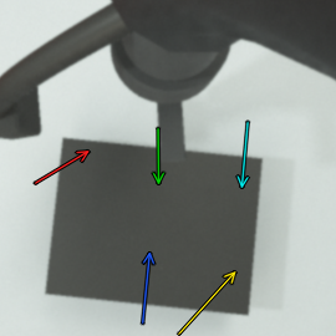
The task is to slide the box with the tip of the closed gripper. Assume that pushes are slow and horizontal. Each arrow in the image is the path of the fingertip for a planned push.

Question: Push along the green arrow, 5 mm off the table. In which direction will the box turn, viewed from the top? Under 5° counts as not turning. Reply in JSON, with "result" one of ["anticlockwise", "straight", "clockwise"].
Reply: {"result": "straight"}
